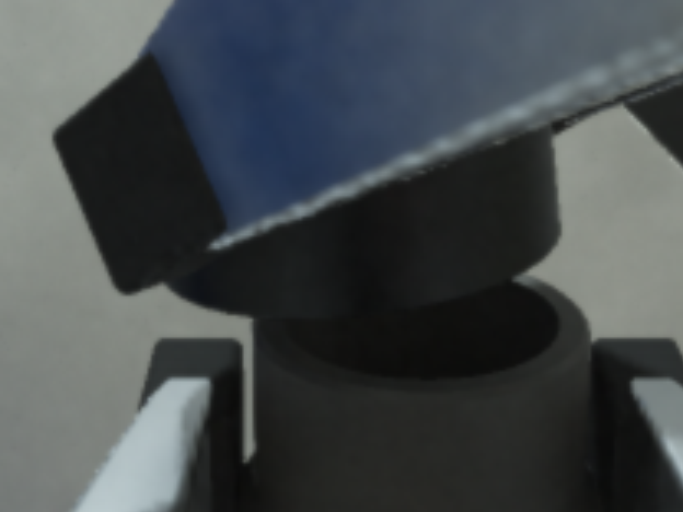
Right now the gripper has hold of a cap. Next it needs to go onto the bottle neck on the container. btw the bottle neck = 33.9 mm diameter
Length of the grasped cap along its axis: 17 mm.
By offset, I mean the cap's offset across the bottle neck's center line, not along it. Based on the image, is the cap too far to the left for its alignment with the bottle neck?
Yes
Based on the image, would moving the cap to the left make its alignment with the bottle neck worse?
Yes
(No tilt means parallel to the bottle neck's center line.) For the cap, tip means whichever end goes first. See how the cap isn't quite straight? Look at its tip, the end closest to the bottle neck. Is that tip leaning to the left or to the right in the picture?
Right
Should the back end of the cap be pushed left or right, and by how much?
Right, 7°
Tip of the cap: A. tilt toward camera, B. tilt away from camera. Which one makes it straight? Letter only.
B
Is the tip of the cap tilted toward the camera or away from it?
toward
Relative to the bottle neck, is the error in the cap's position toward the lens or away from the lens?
Toward the lens
